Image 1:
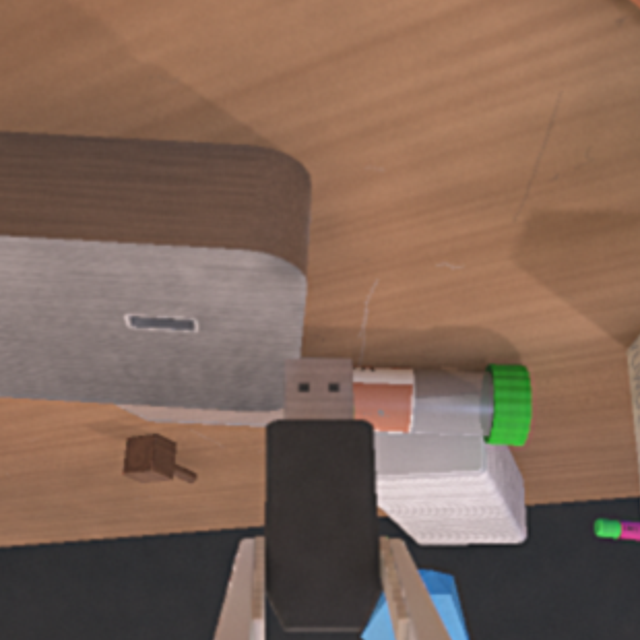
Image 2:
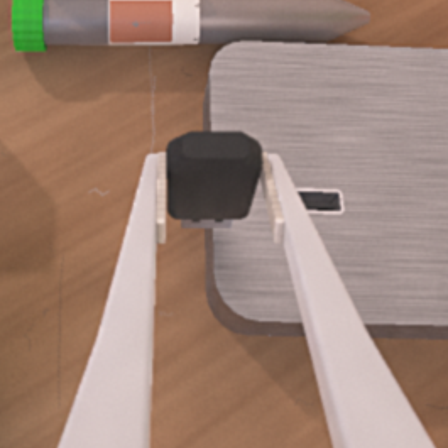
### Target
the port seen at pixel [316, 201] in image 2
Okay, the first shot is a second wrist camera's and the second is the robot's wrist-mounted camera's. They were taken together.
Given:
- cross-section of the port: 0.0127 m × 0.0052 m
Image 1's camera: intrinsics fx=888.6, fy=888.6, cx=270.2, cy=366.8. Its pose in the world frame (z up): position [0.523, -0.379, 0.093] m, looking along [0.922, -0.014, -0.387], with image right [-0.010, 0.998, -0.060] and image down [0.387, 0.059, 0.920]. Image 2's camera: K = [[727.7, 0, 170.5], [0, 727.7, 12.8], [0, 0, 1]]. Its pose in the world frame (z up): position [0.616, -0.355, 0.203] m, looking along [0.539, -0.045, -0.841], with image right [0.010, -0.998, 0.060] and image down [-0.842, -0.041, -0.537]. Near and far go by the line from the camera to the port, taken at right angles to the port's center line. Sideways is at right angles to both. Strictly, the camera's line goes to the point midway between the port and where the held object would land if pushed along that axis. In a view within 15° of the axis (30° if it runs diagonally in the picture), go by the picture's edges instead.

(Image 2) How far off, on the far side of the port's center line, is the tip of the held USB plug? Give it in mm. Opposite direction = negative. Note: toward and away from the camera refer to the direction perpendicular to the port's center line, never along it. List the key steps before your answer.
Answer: Image 2: tip at [205, 218], port at [316, 201]
Image 1: tip at [317, 362], port at [161, 323]
Let g be the gap along the axis, d the offset away from image 2's camera, and s the offset to the right in image 2
s ≈ -21.5 mm
In image 2 it looks -19.3 mm out along the axis: 0.39 g + 0.91 d + 0.13 s = -19.3
In image 1 it looks 3.5 mm out along the axis: 0.91 g + 0.39 d - 0.16 s = 3.5
Solving: g = 9.6 mm, d = -22.3 mm
Final answer: -22.3
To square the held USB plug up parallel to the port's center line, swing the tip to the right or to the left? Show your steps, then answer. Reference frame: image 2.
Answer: Tip at [205, 218]
30 mm back along its center line: [211, 174]
If it were straight, that would be at [220, 175]
The difference has a component of 7.7 px to the left
At about 4.93 px/mm, that's 7.7 / 4.93 = 1.6 mm
Its back end leans asin(1.6 / 30) = 3° that way, so its tip points to the right
Final answer: left
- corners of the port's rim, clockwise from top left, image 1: [127, 315], [193, 319], [195, 331], [130, 327]
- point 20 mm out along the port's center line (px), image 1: [150, 421]
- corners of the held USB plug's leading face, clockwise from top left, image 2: [180, 209], [230, 209], [231, 228], [181, 228]
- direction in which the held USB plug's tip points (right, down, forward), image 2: [0.00, 0.54, 0.84]
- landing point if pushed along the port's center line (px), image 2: [202, 230]
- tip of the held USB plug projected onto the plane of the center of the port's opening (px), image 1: [319, 312]
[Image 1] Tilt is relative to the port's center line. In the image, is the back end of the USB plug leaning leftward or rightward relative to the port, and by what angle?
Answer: Rightward, 3°
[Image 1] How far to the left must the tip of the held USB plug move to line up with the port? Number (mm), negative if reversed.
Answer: 29.3
